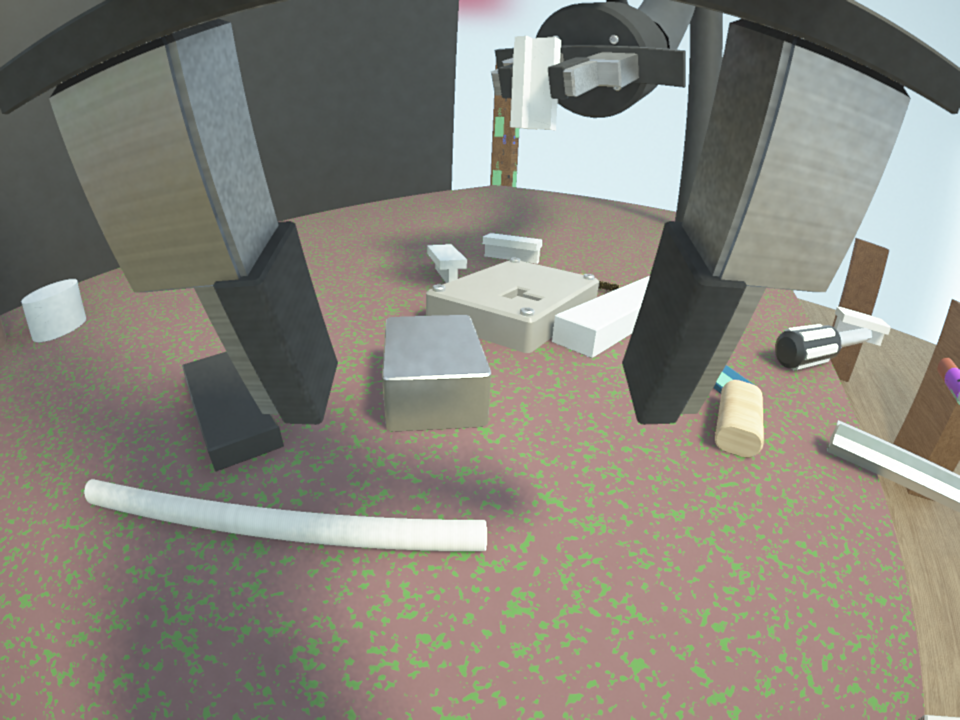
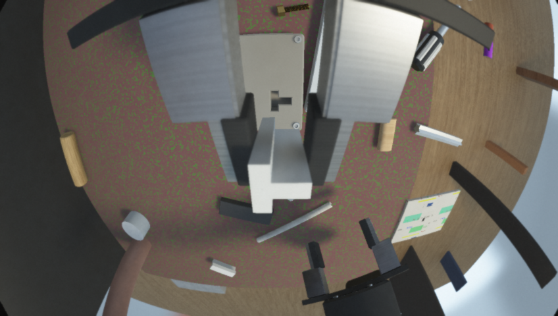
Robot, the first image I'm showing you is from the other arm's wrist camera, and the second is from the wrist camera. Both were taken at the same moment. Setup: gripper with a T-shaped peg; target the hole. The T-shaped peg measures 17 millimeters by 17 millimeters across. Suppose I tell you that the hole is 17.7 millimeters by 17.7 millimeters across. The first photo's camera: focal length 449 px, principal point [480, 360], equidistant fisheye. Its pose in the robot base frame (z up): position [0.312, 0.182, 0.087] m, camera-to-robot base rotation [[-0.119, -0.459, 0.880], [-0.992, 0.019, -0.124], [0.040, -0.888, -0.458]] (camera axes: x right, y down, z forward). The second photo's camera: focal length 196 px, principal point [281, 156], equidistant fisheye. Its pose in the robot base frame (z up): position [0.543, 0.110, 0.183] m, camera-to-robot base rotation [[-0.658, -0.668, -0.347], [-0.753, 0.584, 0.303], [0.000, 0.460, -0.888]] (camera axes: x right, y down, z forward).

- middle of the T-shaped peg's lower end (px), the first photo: [536, 129]
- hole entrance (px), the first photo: [524, 294]
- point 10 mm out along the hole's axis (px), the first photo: [525, 275]
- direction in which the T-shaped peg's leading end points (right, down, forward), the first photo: [-0.04, 0.89, 0.46]
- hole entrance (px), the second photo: [280, 101]
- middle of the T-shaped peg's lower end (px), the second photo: [281, 134]
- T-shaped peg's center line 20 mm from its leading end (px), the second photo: [281, 153]
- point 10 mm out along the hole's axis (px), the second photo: [280, 103]
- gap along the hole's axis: 81 mm
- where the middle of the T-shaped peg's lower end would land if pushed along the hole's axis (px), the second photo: [281, 101]
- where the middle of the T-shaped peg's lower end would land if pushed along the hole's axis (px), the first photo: [524, 294]
